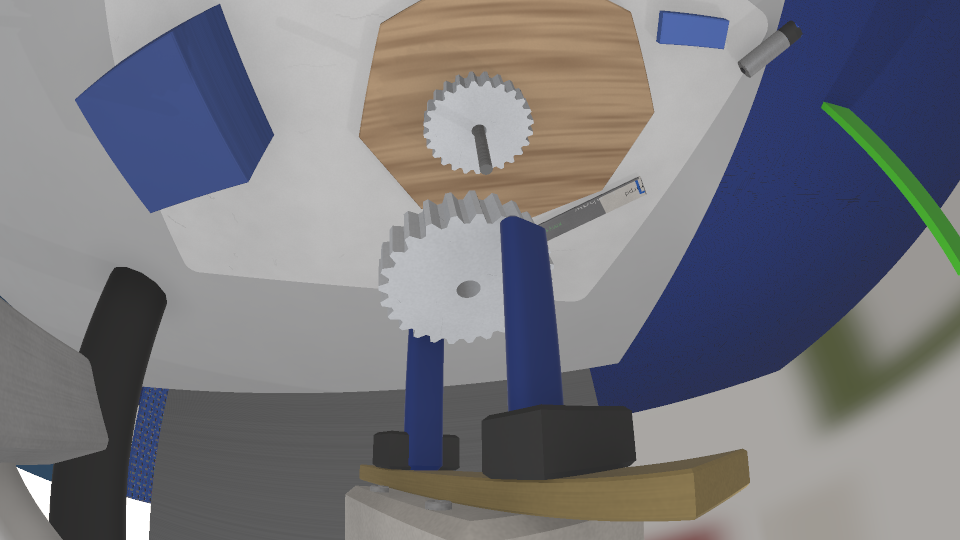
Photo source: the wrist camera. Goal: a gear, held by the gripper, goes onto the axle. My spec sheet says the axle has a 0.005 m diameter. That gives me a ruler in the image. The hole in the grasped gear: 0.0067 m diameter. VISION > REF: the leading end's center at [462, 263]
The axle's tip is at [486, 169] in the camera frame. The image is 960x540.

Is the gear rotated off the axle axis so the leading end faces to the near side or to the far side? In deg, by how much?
Far side, 9 degrees
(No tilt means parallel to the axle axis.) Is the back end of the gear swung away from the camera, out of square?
No
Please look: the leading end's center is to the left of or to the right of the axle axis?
Left
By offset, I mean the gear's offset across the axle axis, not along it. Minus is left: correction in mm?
11.9 mm
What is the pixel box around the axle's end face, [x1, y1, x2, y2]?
[479, 164, 492, 174]
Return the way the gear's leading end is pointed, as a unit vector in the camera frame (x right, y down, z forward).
[-0.18, -0.66, 0.73]
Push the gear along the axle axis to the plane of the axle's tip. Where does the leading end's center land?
[454, 170]
